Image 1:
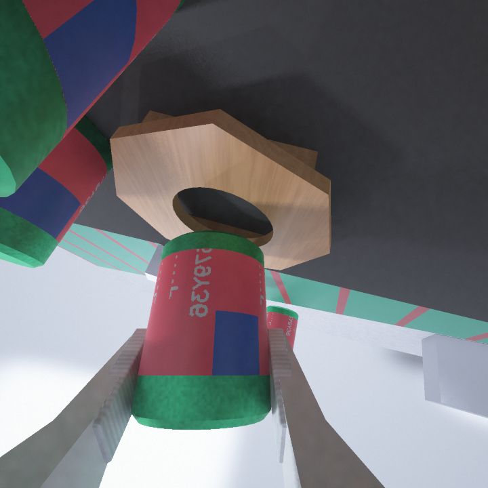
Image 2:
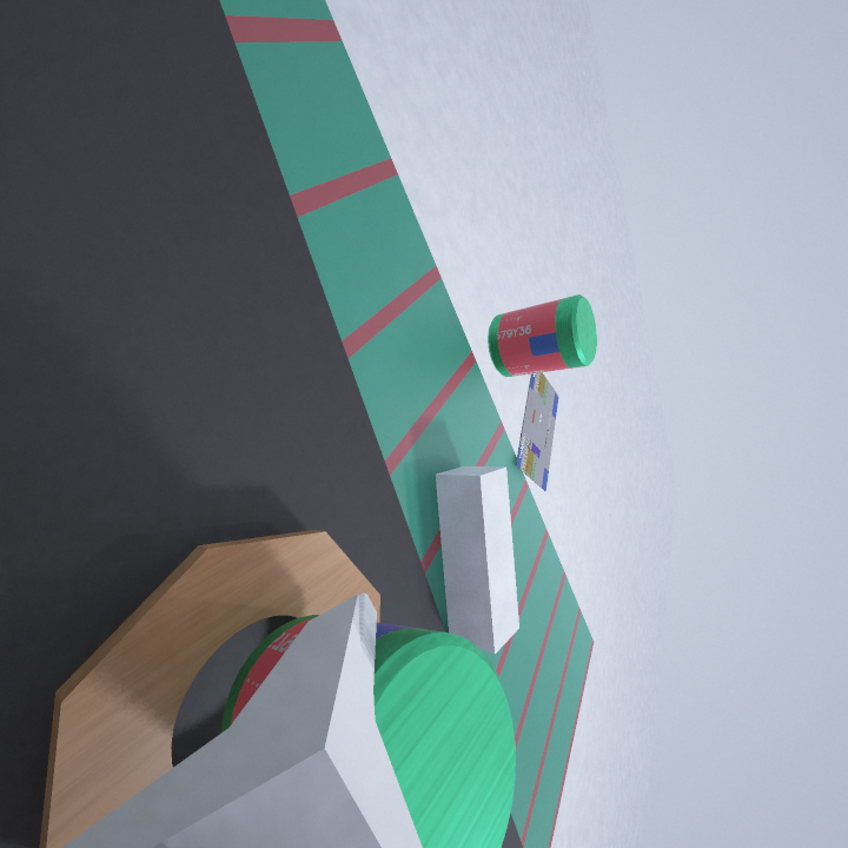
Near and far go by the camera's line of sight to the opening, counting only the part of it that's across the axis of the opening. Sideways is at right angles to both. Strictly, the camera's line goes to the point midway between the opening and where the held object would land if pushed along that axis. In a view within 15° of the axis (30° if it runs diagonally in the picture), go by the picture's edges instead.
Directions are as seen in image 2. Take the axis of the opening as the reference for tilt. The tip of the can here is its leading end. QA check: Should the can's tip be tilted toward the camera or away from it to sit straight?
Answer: The tip should be tilted 15.6° toward the camera.
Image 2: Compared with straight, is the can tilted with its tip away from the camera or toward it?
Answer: It's tilted with its tip away from the camera.
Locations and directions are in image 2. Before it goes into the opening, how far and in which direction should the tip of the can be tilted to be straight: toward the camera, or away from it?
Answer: 15.6° toward the camera
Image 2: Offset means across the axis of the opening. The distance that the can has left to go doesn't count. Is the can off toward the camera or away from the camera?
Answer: away from the camera
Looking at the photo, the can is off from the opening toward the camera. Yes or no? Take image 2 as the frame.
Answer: No
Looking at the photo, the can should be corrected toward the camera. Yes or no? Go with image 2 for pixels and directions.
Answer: Yes
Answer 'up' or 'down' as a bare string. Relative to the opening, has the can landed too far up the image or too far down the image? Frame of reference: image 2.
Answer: up
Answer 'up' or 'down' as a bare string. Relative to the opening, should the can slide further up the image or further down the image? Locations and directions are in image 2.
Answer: down
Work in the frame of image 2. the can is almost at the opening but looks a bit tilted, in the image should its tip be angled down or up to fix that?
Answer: its tip should be angled up.
